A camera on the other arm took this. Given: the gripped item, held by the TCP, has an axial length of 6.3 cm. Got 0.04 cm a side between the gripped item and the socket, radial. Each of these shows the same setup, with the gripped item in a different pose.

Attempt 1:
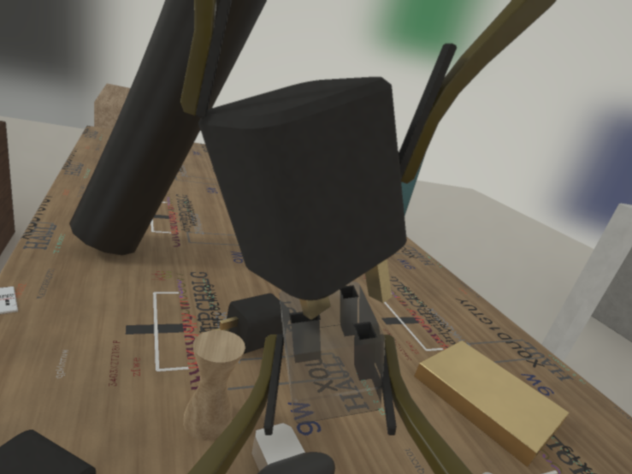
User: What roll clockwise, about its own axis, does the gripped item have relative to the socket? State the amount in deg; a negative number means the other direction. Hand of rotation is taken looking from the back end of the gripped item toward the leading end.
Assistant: -29
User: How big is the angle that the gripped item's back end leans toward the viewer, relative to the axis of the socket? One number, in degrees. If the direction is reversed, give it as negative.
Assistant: 1
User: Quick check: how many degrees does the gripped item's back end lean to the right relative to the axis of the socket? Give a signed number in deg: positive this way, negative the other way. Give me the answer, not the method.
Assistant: -9
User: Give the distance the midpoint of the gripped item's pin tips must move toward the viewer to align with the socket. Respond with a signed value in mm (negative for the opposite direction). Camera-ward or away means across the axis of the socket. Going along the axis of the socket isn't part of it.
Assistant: 1.5
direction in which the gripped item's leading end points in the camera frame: [0.18, 0.85, 0.49]
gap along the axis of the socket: 4.1 mm

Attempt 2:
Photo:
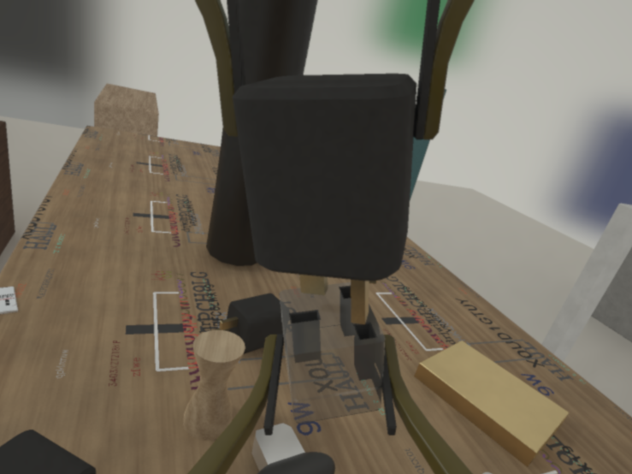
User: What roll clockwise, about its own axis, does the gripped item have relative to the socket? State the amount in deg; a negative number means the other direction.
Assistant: 25
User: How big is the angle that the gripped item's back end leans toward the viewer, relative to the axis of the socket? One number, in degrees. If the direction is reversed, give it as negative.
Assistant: 0
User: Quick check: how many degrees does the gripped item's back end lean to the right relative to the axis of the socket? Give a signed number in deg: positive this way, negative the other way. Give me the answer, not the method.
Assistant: -1
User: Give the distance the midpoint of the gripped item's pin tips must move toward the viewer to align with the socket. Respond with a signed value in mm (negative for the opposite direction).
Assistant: 1.6
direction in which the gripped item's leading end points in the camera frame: [0.04, 0.88, 0.47]
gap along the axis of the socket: 6.3 mm
